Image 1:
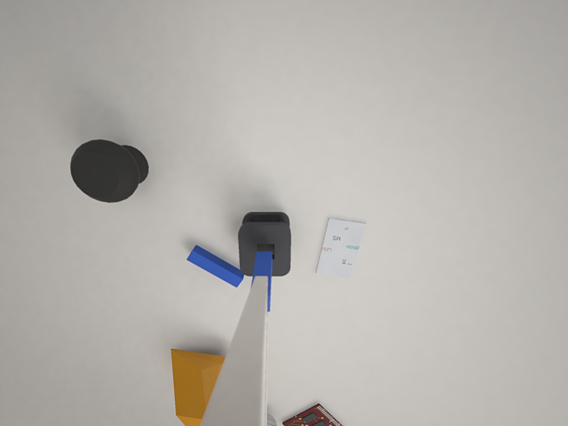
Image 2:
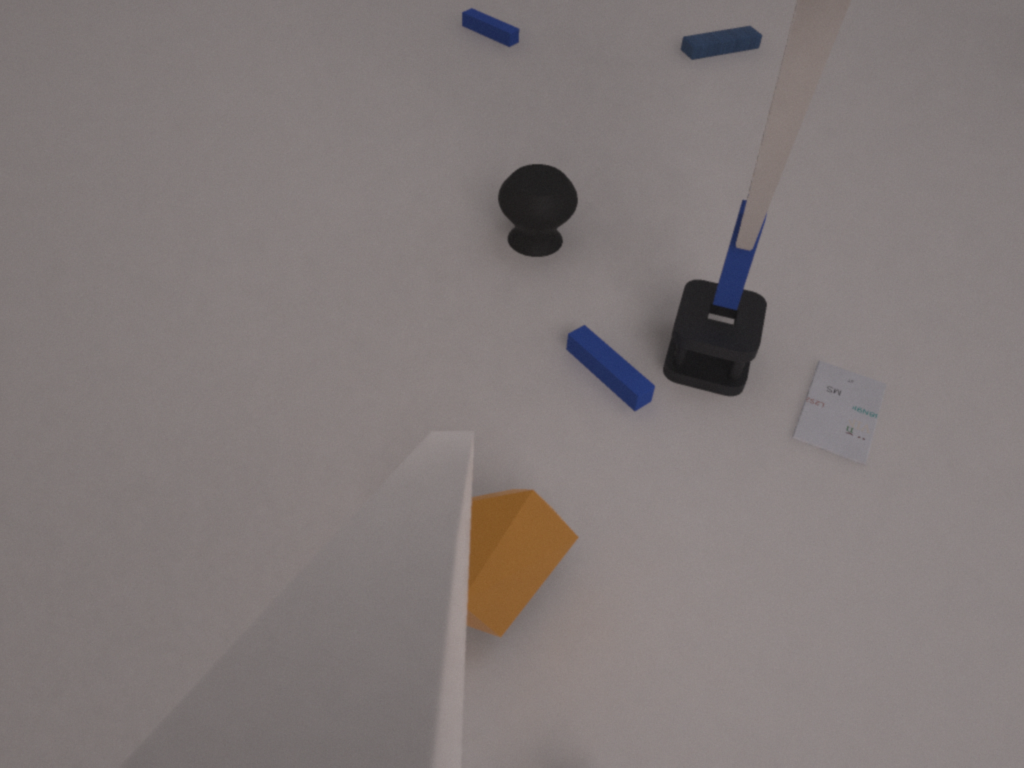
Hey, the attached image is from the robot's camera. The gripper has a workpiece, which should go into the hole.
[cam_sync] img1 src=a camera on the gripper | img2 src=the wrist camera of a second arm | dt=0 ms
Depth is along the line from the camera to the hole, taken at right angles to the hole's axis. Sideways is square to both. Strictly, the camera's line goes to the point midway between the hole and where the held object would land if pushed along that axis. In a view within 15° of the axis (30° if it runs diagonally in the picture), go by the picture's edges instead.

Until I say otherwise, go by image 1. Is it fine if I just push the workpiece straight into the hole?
Yes. It's lined up and straight, so push it straight in.
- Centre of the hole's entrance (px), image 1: [265, 251]
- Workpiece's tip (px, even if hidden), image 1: [264, 257]
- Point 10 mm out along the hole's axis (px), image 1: [264, 260]
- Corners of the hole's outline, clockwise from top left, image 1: [257, 244], [273, 244], [274, 258], [257, 258]
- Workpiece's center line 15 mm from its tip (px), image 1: [263, 271]
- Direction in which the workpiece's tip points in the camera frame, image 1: [0.00, -0.33, 0.95]
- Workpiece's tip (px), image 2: [726, 300]
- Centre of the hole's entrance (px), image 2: [722, 314]
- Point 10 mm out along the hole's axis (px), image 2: [728, 294]
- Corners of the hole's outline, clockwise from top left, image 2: [711, 302], [737, 309], [734, 326], [707, 319]
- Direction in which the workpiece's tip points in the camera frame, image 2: [-0.03, 0.68, 0.74]
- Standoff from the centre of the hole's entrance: 7.2 mm
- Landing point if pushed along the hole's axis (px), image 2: [721, 314]
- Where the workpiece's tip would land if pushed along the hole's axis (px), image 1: [265, 252]
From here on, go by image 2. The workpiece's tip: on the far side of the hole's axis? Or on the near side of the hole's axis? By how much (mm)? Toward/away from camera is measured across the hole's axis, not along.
Near side, 0.3 mm
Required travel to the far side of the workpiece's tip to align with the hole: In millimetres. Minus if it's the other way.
0.3
